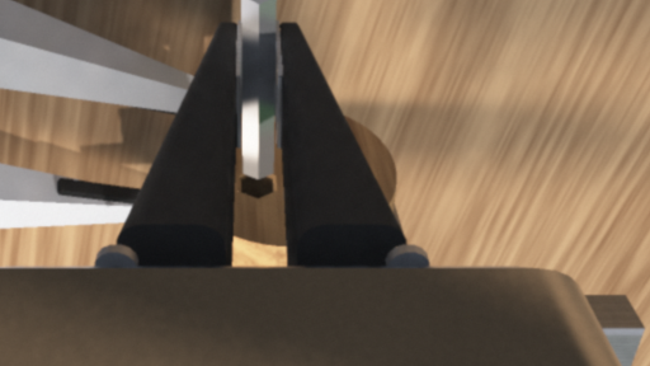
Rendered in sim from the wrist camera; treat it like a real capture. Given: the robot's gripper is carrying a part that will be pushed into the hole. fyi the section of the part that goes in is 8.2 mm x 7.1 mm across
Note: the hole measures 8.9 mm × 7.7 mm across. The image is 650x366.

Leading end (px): (258, 169)
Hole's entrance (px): (257, 183)
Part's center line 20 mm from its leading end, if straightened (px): (258, 97)
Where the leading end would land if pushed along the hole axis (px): (258, 183)
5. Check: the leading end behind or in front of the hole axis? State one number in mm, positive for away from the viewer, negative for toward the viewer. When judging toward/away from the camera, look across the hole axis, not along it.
0.1
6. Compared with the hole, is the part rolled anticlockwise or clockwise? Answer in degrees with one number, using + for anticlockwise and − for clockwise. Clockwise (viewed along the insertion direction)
-2.0
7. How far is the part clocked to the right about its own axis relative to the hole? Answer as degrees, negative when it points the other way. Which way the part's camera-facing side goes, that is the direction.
-2.0
